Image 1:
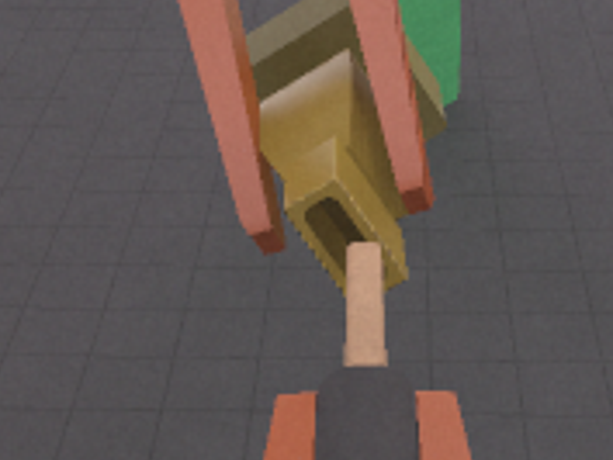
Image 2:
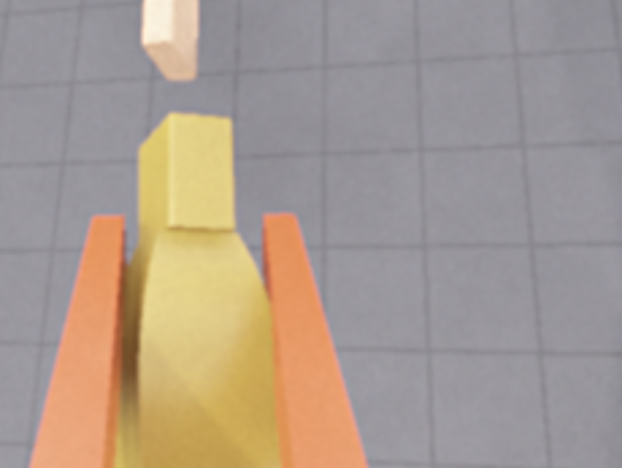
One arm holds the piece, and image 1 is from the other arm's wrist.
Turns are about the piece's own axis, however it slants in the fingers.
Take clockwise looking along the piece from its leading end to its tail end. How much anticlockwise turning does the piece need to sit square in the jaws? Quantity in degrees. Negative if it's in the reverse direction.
-16
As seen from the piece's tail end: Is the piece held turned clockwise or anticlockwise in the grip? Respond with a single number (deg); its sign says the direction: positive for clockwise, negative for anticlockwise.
16
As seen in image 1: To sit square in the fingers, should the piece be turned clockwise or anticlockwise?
Clockwise
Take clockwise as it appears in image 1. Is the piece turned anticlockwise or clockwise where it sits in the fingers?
Anticlockwise
